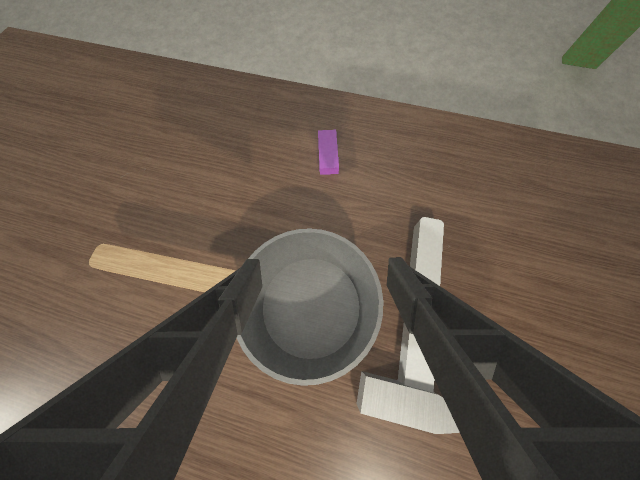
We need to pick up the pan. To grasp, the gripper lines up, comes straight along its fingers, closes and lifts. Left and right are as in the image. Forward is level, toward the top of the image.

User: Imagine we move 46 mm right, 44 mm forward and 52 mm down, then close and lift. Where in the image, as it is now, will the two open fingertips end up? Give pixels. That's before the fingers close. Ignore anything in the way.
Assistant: (340, 231) and (424, 230)

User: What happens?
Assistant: The fingers miss it, and close on air.
